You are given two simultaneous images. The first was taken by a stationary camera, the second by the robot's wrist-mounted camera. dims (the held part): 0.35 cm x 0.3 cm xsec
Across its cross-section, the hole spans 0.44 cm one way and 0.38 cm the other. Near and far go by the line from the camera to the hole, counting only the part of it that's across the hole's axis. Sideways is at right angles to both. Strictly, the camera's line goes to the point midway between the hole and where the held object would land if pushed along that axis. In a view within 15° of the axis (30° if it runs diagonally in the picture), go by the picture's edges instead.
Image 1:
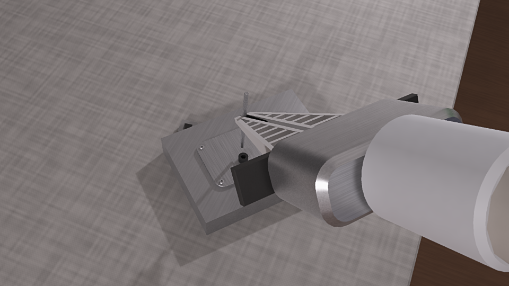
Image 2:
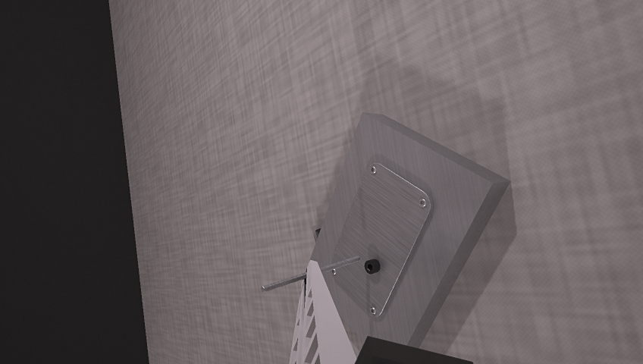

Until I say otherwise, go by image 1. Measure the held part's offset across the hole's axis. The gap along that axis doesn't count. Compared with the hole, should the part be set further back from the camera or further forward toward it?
Further forward
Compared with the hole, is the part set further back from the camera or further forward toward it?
Further back
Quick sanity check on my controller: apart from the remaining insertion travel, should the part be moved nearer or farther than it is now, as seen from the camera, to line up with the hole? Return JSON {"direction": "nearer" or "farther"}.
{"direction": "nearer"}
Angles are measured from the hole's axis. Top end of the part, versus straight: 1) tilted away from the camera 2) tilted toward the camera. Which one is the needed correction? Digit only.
1
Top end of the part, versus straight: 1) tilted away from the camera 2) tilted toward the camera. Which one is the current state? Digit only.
2
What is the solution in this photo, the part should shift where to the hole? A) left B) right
B
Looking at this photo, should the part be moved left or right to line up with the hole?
It should be moved right.
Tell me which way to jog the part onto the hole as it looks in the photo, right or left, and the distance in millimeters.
Right, 1.5 millimeters
